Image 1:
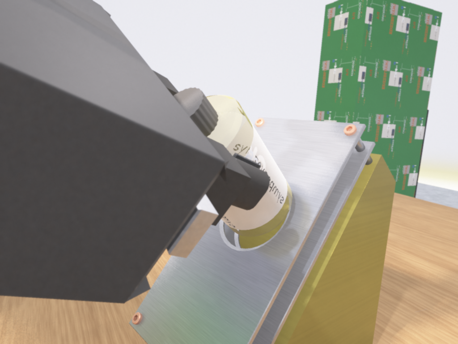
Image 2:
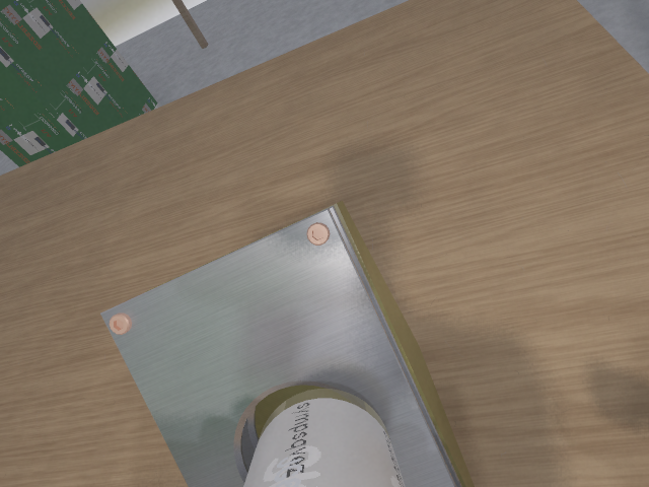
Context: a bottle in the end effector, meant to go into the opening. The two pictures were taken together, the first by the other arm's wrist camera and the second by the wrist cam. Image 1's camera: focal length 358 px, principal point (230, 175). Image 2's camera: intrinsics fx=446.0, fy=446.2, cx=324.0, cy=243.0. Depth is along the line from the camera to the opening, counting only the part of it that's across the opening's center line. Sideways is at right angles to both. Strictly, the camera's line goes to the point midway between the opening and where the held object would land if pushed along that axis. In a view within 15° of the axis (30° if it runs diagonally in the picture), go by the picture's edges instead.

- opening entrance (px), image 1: (253, 211)
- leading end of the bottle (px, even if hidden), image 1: (258, 205)
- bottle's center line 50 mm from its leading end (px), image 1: (213, 147)
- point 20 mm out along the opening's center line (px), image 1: (233, 193)
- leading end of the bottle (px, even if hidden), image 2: (324, 451)
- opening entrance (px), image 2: (307, 453)
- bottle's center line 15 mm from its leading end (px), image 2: (324, 480)
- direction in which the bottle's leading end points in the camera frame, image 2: [0.00, -0.02, 1.00]
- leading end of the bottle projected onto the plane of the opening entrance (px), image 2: (327, 437)
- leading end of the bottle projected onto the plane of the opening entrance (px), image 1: (265, 211)
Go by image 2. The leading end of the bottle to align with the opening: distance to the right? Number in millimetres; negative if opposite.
-5
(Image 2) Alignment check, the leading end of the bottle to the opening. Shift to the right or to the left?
left
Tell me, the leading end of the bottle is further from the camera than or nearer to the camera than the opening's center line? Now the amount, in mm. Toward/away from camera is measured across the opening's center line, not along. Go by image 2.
nearer, 6 mm
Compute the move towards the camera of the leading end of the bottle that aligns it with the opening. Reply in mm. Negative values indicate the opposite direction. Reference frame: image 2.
-6
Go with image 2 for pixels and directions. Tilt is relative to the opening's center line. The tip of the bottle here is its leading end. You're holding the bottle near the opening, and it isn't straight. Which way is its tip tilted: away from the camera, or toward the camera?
away
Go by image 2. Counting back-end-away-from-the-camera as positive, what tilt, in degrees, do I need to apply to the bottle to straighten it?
7 degrees
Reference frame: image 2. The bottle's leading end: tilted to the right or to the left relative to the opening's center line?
left
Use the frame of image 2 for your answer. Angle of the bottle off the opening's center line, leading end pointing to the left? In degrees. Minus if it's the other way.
+5
